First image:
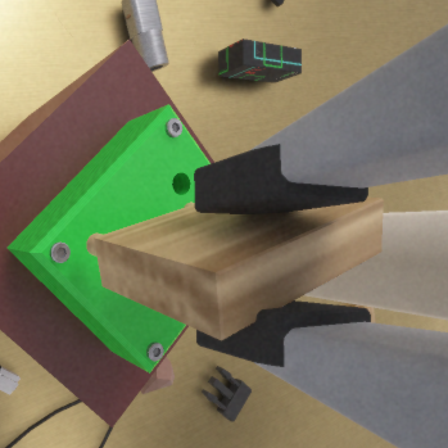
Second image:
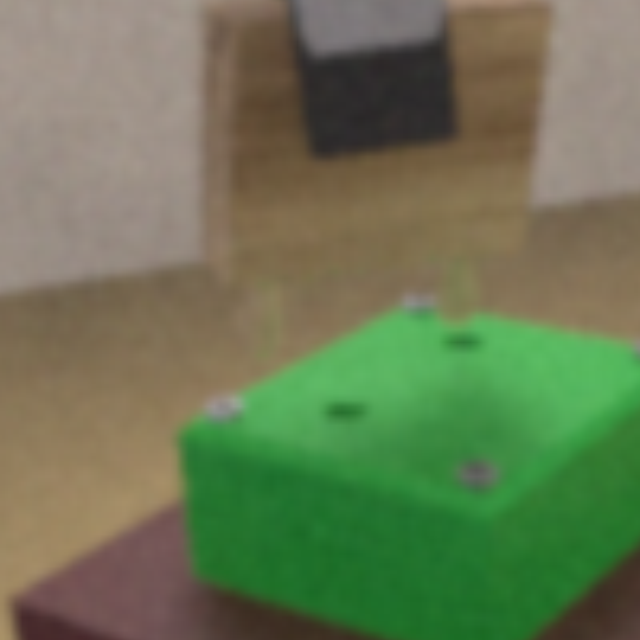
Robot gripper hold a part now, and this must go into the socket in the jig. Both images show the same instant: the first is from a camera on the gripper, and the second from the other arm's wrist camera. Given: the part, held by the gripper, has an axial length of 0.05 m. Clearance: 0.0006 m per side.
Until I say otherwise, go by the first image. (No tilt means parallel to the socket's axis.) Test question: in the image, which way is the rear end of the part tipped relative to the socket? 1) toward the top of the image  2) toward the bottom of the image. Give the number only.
2
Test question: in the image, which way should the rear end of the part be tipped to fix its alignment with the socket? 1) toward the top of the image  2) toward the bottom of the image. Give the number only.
1
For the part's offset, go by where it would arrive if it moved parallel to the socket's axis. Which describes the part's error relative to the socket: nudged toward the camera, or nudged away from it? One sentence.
It's nudged toward the camera.
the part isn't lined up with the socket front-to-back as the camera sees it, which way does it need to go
back, away from the camera
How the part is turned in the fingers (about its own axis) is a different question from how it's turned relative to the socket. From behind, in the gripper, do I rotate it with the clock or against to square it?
with
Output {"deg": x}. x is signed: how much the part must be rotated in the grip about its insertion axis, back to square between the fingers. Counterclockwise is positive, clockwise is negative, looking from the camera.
{"deg": -18}
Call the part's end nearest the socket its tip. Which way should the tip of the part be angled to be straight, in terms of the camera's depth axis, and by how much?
Away from the camera, 5°
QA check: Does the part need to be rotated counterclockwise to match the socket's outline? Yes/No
Yes
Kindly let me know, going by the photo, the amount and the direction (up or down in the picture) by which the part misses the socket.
Down, 1.8 mm
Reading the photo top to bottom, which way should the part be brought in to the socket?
Toward the top
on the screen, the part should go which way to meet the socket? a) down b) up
b
